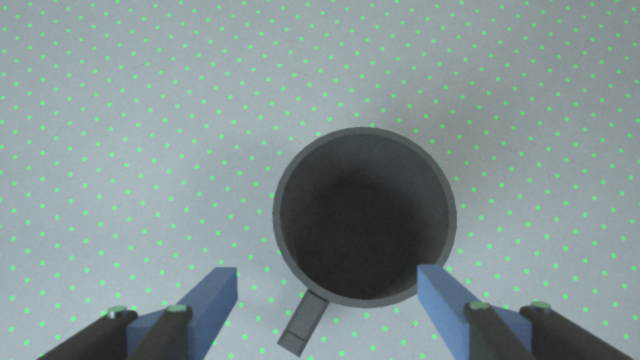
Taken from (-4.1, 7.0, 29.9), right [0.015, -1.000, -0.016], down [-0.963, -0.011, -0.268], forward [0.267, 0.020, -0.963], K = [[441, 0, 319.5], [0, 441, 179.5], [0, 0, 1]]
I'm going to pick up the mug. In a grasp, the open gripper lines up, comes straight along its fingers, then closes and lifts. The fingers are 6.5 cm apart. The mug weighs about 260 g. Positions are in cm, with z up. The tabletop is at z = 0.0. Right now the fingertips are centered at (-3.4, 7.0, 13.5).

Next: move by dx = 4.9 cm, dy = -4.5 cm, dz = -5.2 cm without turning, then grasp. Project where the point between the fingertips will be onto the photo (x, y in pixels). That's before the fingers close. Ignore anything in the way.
(417, 187)

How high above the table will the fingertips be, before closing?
8.3 cm

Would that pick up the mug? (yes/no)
yes

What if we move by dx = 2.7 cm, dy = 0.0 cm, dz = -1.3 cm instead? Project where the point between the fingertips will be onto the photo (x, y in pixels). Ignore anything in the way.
(327, 215)

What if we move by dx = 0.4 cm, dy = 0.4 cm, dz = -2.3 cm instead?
(318, 274)

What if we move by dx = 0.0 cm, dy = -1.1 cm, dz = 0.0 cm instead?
(356, 283)

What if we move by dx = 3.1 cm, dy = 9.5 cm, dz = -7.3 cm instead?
(152, 226)

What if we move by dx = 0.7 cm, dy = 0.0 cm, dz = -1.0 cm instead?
(327, 266)

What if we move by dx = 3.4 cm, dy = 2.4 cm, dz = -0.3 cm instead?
(267, 193)

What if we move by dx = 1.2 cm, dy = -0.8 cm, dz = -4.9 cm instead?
(343, 261)
